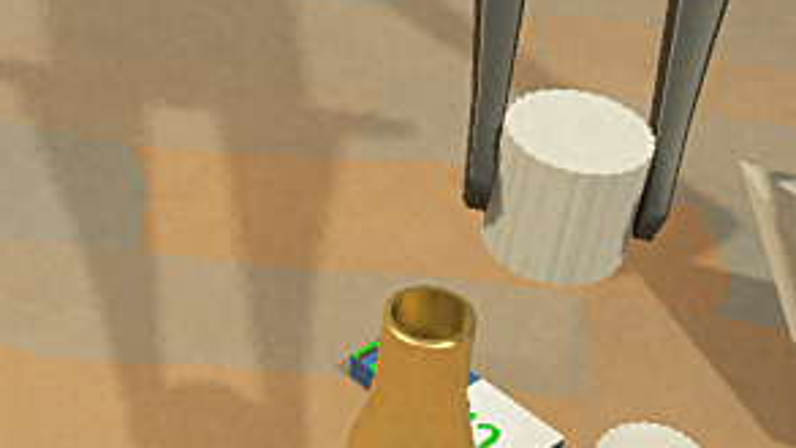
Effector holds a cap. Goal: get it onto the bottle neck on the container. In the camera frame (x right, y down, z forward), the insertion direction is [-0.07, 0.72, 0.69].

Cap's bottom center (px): [551, 241]
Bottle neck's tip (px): [430, 314]
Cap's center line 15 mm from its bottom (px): [570, 165]
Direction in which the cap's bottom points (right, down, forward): [-0.13, 0.74, 0.66]
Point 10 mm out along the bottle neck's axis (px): [436, 270]
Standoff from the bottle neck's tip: 22 mm
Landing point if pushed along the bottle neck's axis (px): [532, 342]

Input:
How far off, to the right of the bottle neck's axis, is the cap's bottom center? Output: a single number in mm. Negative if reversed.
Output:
18

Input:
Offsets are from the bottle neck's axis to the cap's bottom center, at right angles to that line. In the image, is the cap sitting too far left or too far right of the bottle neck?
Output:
Right

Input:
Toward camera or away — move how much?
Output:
3 mm away from the camera.

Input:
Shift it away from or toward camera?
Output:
Away

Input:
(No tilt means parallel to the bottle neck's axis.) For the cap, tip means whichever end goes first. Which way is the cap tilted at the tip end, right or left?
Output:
Left
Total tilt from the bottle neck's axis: 4 deg
